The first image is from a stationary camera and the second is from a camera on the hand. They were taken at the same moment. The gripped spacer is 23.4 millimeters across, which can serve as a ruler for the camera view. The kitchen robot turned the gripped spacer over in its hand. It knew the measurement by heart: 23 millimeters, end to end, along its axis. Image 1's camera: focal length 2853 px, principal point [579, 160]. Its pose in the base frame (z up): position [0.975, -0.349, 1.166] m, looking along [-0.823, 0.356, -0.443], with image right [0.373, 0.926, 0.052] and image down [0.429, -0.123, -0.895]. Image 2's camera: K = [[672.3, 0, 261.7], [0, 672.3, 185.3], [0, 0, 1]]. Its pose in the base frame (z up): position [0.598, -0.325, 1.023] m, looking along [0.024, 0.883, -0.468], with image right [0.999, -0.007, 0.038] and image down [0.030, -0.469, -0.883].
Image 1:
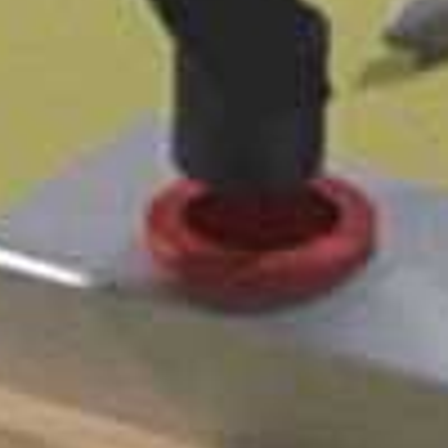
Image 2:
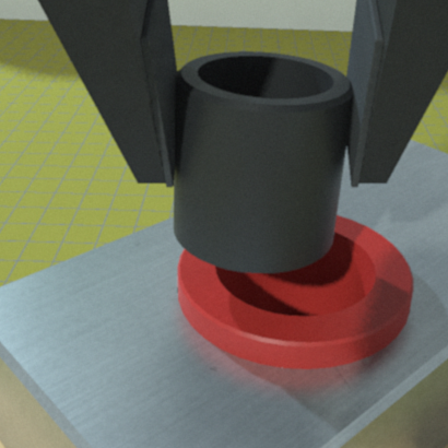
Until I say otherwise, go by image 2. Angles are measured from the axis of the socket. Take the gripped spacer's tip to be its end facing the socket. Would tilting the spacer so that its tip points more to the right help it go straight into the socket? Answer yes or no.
yes

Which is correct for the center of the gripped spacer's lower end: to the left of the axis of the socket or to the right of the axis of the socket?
Left

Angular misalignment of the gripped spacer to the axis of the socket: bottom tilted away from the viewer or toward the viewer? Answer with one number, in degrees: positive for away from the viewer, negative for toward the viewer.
-1

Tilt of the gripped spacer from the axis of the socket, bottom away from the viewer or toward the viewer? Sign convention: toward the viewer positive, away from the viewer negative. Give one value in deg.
1

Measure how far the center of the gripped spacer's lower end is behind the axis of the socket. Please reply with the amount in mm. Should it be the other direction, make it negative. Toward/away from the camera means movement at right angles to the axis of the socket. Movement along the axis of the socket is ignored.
-0.6

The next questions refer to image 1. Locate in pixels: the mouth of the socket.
[261, 214]

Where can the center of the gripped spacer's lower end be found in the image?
[248, 157]

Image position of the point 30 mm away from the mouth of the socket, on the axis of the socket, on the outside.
[262, 33]

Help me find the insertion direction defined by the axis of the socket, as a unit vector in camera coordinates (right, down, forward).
[-0.05, 0.89, 0.44]

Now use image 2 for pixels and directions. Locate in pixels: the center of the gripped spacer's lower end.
[253, 227]

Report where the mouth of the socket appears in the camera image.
[295, 265]

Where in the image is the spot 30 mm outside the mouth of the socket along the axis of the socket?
[309, 75]

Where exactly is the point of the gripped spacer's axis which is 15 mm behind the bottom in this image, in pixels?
[261, 132]

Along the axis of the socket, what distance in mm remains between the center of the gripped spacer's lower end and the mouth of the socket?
6.6 mm

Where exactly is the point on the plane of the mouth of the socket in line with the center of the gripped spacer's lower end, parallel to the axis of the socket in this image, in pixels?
[252, 264]

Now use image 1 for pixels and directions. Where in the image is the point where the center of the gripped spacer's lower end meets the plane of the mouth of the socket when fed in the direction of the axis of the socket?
[248, 196]

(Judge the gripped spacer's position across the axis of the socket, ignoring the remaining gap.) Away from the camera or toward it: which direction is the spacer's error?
Away from the camera.

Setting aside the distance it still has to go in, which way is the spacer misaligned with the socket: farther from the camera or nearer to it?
Farther
